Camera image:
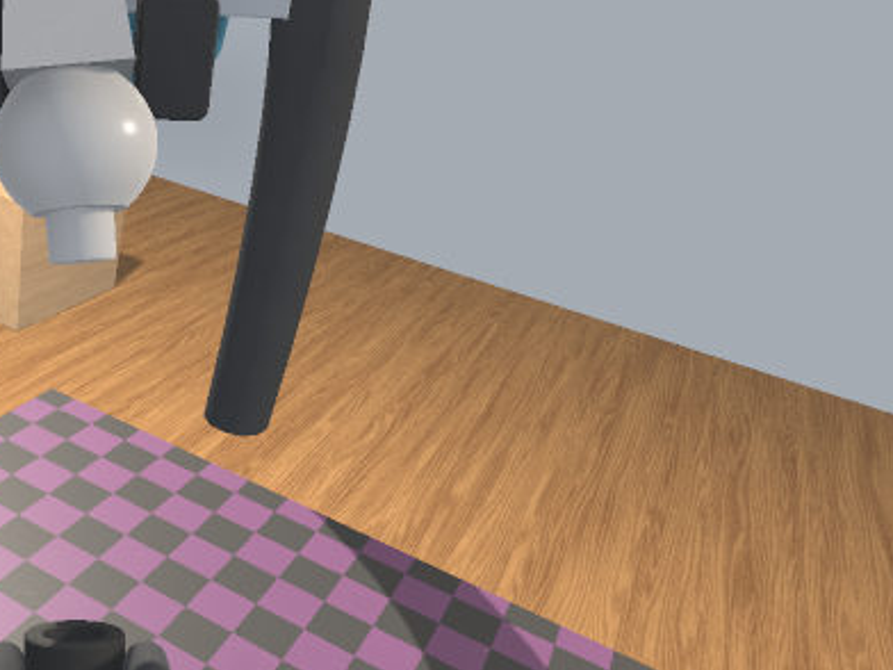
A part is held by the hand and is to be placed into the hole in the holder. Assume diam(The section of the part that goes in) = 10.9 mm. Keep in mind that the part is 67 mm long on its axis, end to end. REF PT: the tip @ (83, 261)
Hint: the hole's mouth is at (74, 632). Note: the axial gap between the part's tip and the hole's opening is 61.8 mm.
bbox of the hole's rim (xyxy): [43, 624, 106, 641]
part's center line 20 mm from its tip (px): (72, 116)
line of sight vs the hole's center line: 74 deg
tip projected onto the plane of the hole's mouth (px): (84, 630)
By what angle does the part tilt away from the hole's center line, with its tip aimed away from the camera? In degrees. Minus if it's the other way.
9
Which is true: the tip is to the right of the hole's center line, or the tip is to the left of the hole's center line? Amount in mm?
1.7 mm right
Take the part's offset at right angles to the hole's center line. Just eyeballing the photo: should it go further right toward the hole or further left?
It should go further left.
